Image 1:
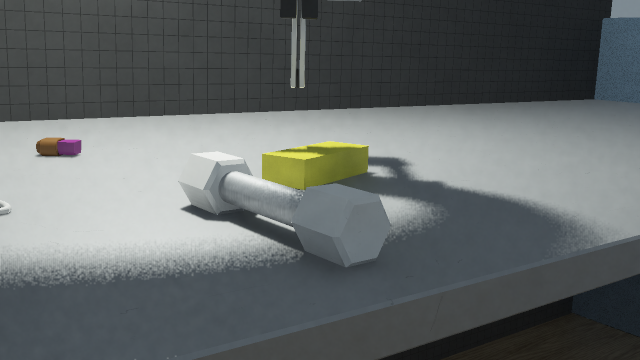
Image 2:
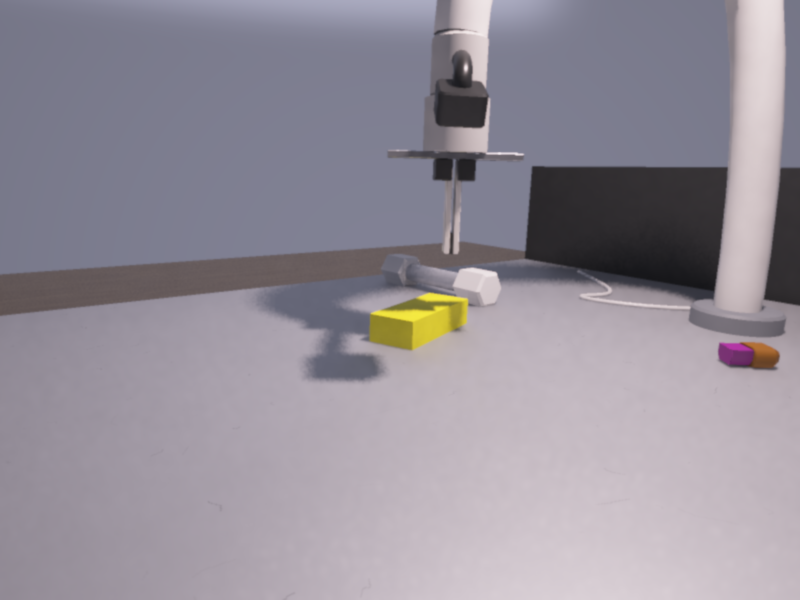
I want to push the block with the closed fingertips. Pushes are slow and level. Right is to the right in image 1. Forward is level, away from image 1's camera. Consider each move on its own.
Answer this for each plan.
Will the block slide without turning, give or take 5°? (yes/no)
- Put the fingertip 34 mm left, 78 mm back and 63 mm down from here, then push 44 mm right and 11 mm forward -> no
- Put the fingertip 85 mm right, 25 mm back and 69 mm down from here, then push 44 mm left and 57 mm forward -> no
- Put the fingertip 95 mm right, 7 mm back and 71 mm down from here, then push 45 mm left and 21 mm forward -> no
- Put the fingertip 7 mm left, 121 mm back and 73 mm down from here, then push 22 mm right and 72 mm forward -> yes
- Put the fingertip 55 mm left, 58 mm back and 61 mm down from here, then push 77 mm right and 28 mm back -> no
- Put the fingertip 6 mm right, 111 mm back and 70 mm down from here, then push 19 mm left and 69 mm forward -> no
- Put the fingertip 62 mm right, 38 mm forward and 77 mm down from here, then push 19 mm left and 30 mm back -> yes
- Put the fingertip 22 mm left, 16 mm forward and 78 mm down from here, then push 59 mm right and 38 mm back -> no
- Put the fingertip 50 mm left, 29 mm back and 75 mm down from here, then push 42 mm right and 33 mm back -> no
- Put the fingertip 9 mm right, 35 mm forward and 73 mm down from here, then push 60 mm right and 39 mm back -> no
